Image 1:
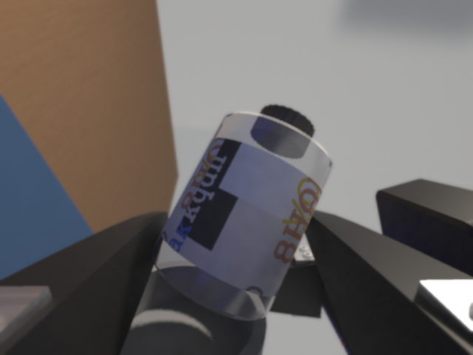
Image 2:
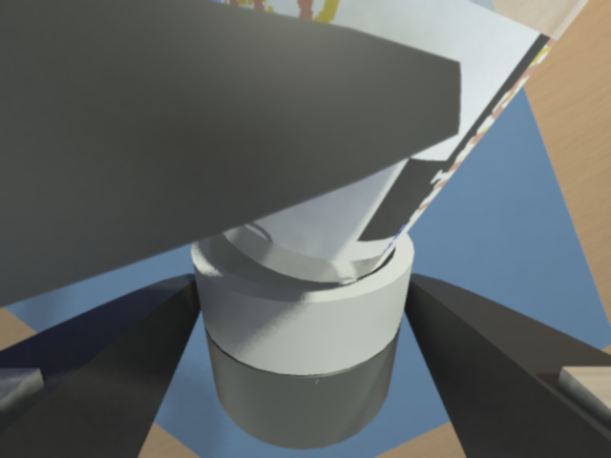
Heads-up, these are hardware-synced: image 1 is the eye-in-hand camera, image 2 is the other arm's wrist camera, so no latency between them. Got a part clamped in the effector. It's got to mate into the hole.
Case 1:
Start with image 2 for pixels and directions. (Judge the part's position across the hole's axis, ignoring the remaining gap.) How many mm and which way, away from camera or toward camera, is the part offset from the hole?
8.2 mm toward the camera.
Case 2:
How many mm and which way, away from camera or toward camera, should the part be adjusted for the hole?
8.2 mm away from the camera.
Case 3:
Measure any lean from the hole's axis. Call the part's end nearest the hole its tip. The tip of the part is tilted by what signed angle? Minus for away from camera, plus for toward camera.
-21°
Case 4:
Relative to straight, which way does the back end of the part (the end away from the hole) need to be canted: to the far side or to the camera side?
Far side
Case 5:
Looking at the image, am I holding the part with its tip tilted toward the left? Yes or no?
Yes
